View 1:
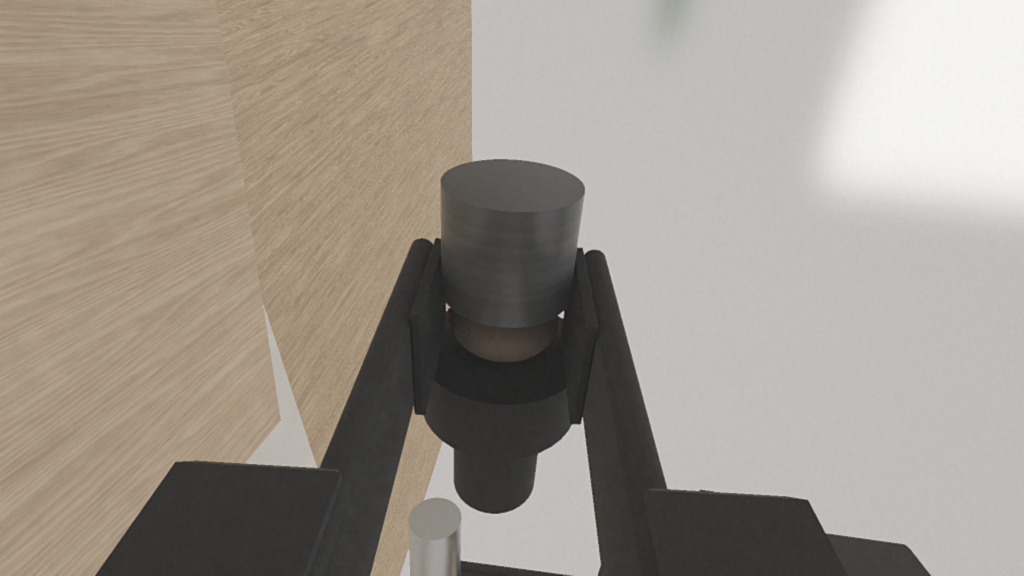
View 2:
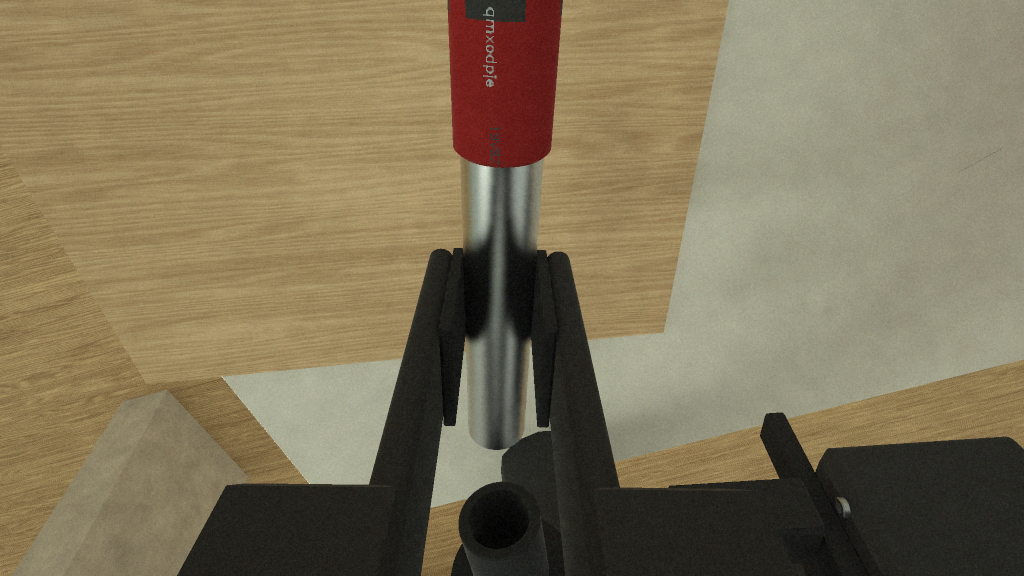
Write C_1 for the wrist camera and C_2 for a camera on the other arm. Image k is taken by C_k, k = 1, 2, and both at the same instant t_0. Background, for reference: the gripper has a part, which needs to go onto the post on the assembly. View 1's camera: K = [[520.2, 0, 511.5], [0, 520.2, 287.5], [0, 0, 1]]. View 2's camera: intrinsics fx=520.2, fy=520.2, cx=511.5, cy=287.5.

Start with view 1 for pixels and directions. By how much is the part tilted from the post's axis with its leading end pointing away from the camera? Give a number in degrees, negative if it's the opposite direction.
9
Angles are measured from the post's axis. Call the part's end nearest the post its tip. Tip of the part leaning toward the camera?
No
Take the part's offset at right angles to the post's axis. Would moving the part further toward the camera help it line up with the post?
No
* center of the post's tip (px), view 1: [435, 517]
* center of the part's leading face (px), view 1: [494, 478]
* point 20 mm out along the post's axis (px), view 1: [434, 445]
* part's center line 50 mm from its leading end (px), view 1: [507, 271]
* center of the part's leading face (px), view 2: [499, 518]
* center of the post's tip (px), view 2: [496, 426]
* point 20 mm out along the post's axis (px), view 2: [495, 481]
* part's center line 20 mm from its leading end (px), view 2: [510, 565]
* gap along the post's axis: 13 mm
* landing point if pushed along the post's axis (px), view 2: [500, 480]
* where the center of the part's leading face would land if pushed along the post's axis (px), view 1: [491, 524]
